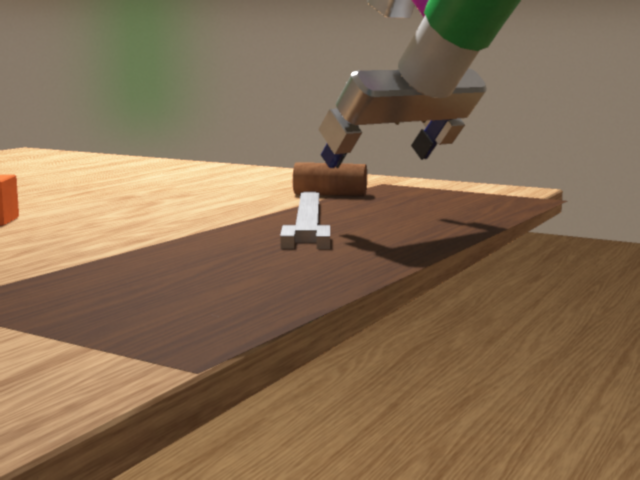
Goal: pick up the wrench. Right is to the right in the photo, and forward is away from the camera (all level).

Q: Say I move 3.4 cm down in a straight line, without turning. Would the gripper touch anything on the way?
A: No.
